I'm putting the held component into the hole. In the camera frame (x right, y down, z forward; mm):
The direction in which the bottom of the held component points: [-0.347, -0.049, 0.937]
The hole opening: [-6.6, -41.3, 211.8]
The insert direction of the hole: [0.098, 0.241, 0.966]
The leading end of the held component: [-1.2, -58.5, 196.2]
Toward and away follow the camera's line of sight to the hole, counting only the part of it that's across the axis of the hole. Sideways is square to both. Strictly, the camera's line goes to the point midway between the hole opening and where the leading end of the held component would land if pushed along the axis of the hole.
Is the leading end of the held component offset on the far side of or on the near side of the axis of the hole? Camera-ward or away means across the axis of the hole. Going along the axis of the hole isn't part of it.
Far side

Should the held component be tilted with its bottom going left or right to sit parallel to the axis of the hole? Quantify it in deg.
Right, 21 deg

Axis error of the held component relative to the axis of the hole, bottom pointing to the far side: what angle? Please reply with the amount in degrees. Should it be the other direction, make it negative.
+23

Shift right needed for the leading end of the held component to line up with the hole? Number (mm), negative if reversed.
-9.9
